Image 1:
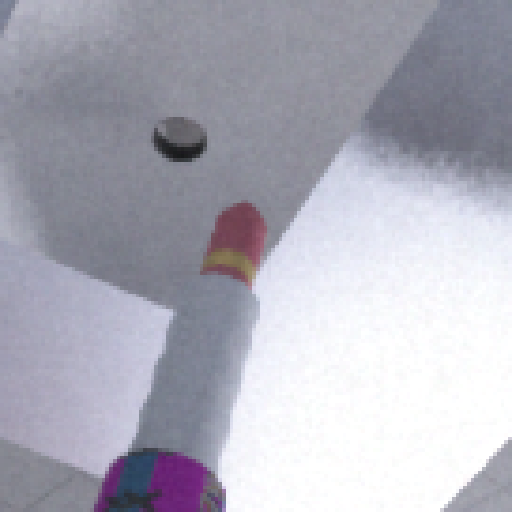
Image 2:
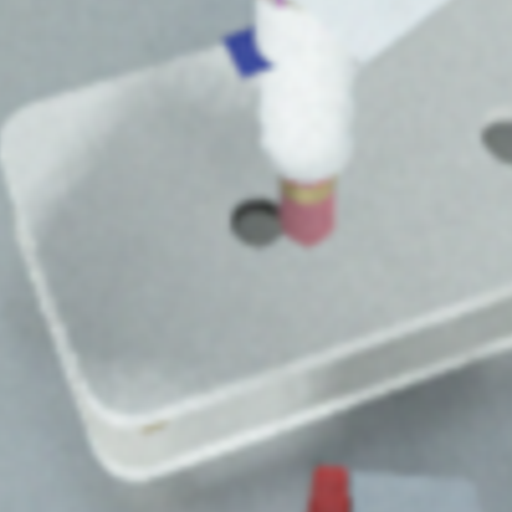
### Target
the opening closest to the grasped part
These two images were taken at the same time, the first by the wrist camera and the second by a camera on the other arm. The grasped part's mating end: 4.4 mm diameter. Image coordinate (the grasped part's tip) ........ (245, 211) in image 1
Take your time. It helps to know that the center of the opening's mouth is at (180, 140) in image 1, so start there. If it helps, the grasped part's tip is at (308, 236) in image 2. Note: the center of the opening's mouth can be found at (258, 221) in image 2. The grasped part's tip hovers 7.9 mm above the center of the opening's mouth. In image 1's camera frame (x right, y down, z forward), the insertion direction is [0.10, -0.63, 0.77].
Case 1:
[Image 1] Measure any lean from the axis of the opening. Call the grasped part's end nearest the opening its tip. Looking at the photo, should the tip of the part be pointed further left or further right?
It should be pointed further left.
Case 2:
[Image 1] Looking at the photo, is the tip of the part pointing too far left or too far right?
It's pointing too far right.
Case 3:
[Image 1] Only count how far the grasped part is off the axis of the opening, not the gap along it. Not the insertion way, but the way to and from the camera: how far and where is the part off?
0.9 mm too far from the camera
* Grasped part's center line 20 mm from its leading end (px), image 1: (200, 370)
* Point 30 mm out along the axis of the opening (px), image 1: (137, 373)
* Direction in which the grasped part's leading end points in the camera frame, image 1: [0.20, -0.62, 0.76]
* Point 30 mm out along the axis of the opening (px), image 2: (274, 15)
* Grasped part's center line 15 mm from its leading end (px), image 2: (306, 124)
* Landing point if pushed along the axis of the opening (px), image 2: (302, 280)
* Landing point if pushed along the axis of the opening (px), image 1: (251, 158)
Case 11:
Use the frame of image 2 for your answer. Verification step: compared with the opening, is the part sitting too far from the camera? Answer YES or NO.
NO
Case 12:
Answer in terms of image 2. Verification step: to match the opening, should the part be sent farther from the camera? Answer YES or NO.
YES
